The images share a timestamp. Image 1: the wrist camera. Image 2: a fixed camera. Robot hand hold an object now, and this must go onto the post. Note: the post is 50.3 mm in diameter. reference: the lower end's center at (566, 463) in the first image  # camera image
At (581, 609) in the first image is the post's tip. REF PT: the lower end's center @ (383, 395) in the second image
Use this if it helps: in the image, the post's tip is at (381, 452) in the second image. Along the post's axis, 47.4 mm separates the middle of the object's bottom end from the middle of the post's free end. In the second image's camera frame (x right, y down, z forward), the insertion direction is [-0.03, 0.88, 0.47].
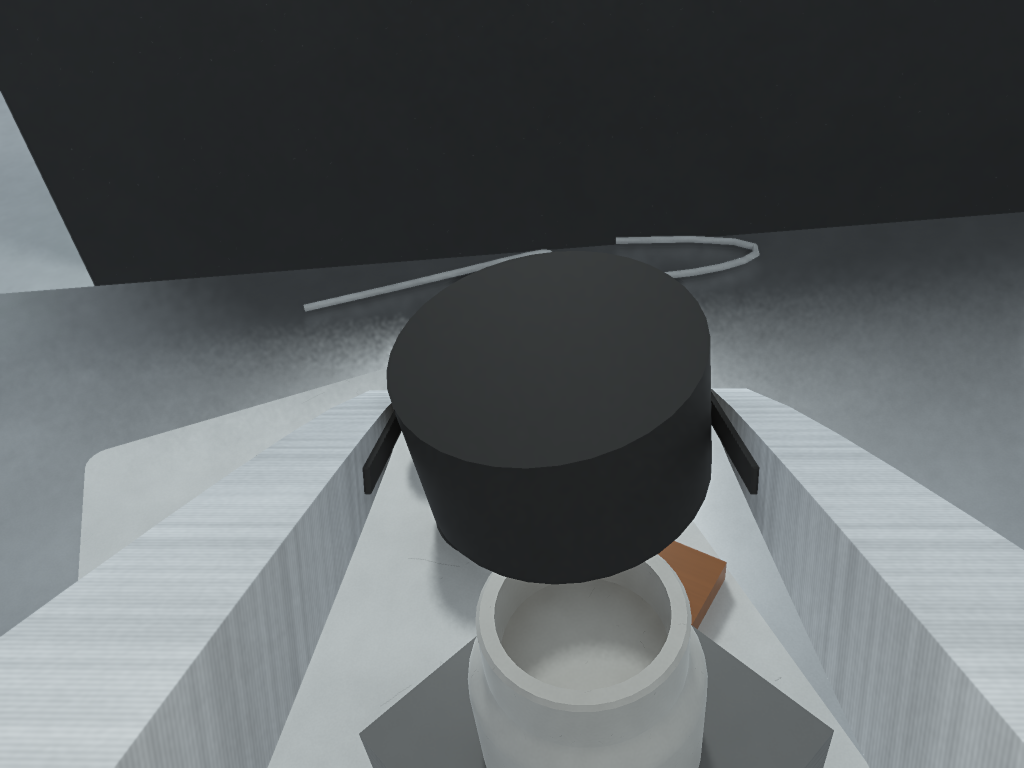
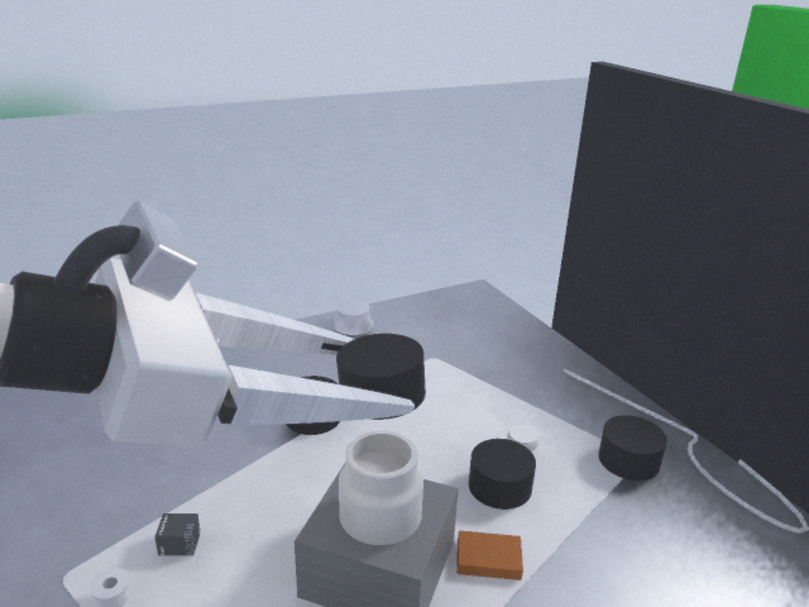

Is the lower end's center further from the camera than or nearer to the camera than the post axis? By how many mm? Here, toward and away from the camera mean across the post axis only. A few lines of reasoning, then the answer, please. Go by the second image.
The second image: lower end at (383, 395), post at (381, 452)
The first image: lower end at (566, 463), post at (581, 609)
Let g be the gap along the axis, d the offset away from the second image's camera, and s the offset to the right in the second image
s ≈ 0.1 mm
In the second image it looks 37.1 mm out along the axis: 0.77 g + 0.64 d = 37.1
In the first image it looks -1.1 mm across the axis (right is positive): -0.89 d + 0.45 s = -1.1
Solving: g = 47.1 mm, d = 1.3 mm
So: Further, 1.3 mm

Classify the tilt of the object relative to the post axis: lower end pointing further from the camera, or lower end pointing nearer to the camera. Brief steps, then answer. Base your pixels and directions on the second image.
If it were straight, the object would be seen about 55° from end-on
It's seen about 57° from end-on
Its top leans 57 - 55 = 2° further from the camera, so its lower end points nearer to the camera
So: Nearer
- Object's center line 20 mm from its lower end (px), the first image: (552, 391)
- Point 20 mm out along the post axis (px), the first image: (578, 554)
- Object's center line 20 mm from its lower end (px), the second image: (381, 369)
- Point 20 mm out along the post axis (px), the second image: (382, 429)
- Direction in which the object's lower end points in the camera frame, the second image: [0.06, 0.90, 0.43]
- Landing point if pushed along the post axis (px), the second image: (382, 451)
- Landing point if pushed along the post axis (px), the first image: (577, 607)
